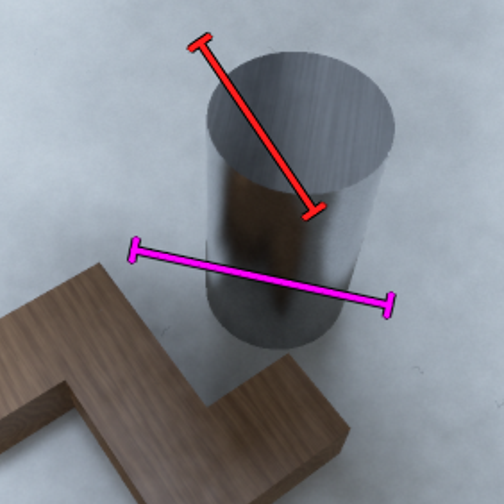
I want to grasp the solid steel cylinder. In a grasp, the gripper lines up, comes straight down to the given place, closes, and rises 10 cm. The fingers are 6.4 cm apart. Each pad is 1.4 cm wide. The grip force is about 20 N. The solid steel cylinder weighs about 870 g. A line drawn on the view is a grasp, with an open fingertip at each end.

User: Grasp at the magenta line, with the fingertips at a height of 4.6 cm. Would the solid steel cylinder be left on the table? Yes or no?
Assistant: Yes
